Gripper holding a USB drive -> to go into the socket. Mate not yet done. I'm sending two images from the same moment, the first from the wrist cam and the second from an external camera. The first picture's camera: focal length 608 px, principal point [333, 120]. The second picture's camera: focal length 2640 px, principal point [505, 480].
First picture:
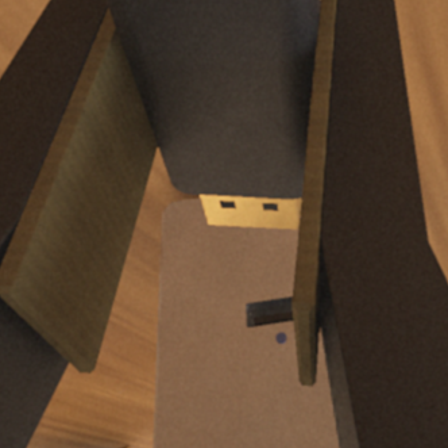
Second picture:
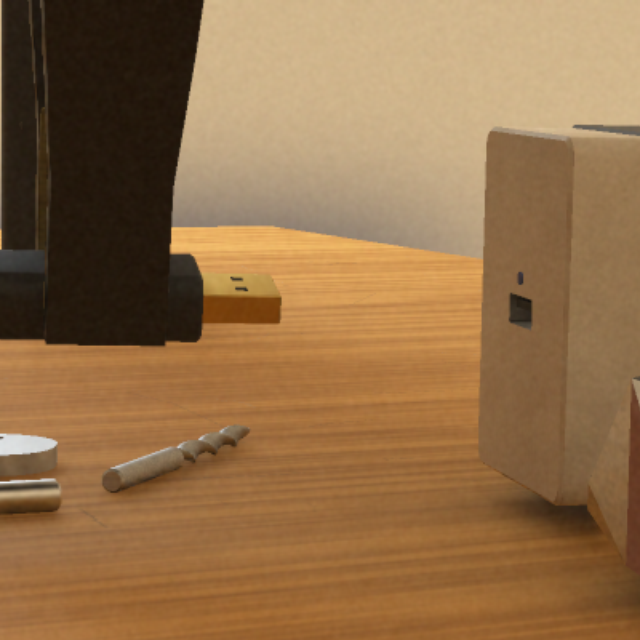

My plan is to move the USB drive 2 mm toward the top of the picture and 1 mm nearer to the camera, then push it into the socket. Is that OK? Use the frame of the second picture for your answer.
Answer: No. That move goes the wrong way. Swing the USB drive's back end 3° nearer to the camera, pivoting on its tip. Twist it 11° anticlockwise, as seen from its back end. Shift the USB drive 2 mm toward the bottom of the picture and 1 mm nearer to the camera. Then push it straight in.
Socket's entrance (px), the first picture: [278, 310]
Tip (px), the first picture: [255, 212]
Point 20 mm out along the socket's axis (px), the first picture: [265, 263]
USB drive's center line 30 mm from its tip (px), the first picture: [228, 53]
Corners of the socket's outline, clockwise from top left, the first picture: [245, 303], [310, 293], [313, 317], [246, 328]
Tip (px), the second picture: [275, 298]
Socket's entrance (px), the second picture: [520, 311]
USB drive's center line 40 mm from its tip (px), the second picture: [8, 294]
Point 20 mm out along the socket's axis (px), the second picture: [396, 311]
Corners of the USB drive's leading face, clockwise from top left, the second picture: [271, 273], [282, 295], [280, 324], [269, 301]
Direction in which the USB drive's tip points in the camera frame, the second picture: [0.97, 0.00, 0.23]
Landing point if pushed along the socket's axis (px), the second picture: [519, 299]
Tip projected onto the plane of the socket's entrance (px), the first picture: [284, 319]
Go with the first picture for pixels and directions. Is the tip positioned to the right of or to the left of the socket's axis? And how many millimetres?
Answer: Right, 1 mm
